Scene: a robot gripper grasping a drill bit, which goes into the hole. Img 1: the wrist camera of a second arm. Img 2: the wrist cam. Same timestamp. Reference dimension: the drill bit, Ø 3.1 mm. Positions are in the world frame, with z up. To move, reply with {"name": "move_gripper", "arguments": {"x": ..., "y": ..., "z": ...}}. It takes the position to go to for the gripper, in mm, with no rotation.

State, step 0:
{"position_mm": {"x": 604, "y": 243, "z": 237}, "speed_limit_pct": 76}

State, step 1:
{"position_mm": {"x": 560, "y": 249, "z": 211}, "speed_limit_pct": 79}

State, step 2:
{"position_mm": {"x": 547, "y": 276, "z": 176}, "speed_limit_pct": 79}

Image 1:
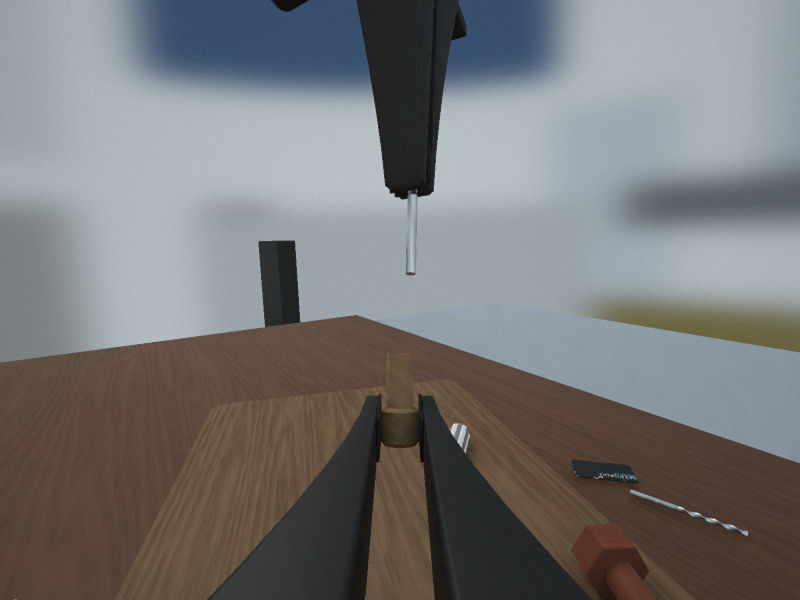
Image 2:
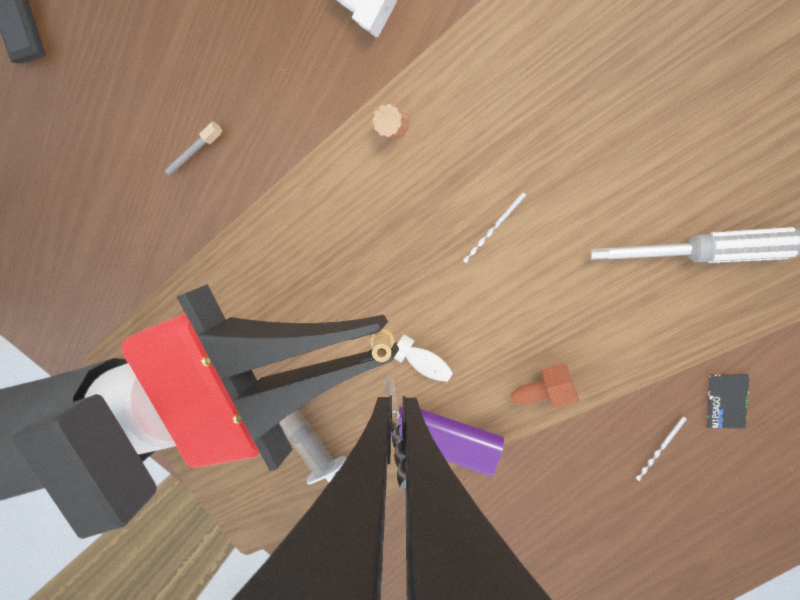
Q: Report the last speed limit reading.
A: 79%
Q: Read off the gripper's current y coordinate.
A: 276
